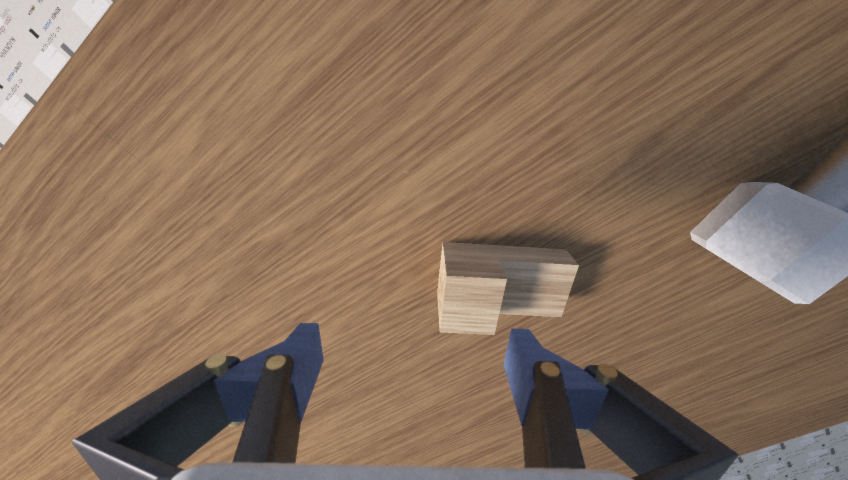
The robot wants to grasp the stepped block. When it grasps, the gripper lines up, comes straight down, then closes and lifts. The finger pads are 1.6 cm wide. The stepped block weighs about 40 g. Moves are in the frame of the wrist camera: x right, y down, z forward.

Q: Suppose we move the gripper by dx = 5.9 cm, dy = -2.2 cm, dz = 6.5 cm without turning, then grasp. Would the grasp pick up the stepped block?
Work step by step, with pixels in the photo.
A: Open fingertips: (473, 261) and (587, 264)
Their height above the table: 2.3 cm
Way in: a finger hits the stepped block at (464, 276).
Answer: No.

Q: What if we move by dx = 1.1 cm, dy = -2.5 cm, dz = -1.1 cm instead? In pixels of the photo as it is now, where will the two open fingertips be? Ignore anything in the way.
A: (347, 268) and (553, 275)

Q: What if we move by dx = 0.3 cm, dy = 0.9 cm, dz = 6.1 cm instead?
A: (364, 322) and (482, 325)

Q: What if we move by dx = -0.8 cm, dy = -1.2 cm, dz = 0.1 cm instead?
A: (297, 305) and (482, 310)

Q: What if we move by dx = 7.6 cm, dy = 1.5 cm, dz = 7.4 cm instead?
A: (501, 326) and (609, 329)

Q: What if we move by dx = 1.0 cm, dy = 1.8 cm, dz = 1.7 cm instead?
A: (361, 375) and (521, 379)

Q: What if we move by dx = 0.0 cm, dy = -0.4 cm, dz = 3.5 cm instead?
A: (346, 307) and (485, 311)

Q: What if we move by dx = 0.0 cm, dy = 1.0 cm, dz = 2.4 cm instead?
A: (340, 348) and (491, 352)
